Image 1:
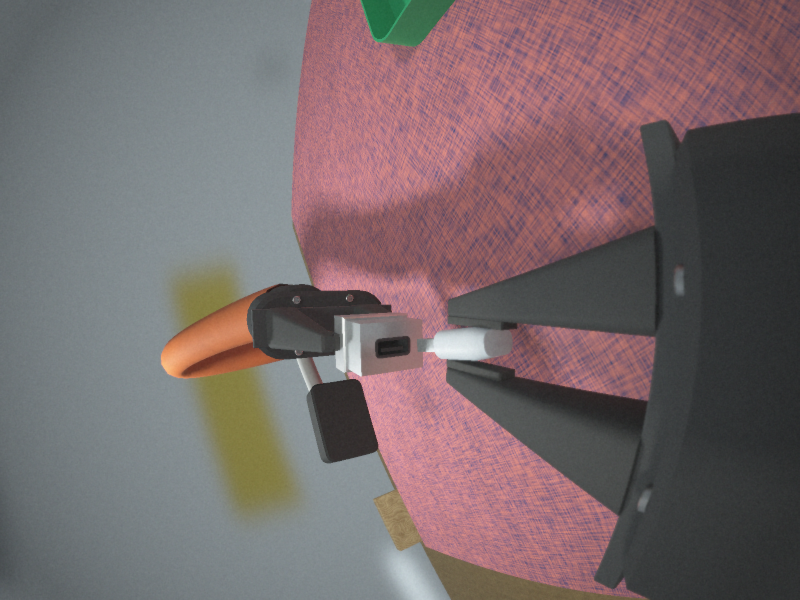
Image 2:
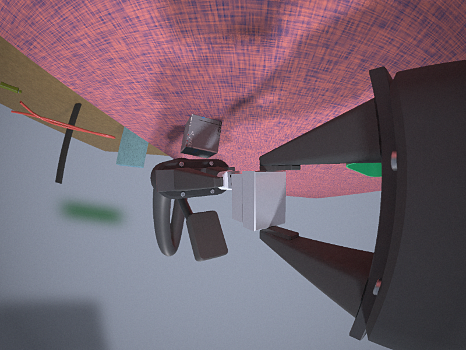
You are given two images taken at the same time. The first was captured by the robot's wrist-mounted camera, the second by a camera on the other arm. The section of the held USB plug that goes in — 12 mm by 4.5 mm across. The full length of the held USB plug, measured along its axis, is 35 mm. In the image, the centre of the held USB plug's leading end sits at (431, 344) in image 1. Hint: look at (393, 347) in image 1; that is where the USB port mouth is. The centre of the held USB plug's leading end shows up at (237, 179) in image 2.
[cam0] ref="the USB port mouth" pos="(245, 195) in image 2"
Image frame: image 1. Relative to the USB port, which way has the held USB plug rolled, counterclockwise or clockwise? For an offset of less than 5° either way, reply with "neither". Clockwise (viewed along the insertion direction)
neither
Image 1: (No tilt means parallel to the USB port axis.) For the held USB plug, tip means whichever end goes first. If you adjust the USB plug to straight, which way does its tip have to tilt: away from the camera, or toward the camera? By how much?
Toward the camera, 5.8 degrees
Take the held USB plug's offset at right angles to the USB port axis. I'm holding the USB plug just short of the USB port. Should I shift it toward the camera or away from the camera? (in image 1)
I should shift it toward the camera.
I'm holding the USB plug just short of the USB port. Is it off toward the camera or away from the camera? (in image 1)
It's off away from the camera.
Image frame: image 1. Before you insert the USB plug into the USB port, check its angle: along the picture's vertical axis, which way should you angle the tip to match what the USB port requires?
Up
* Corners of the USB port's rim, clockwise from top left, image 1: (377, 341), (407, 338), (407, 352), (378, 355)
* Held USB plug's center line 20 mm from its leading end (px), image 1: (466, 343)
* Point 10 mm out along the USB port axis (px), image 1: (407, 351)
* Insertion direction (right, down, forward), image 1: [-0.50, -0.02, 0.86]
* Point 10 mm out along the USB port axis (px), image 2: (236, 193)
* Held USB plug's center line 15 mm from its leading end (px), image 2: (229, 180)
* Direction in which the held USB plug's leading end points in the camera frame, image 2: [0.38, -0.04, -0.92]
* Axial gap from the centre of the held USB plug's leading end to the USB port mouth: 12 mm
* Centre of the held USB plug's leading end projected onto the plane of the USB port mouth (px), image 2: (247, 180)
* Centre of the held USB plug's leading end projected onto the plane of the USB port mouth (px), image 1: (413, 340)
